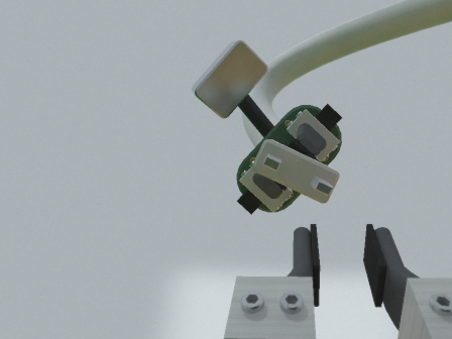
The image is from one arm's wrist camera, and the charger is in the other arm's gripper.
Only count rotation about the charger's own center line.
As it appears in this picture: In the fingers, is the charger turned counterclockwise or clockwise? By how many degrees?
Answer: Counterclockwise, 18 degrees

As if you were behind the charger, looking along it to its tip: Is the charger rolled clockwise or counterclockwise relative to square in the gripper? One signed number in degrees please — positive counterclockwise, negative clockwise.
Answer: -18
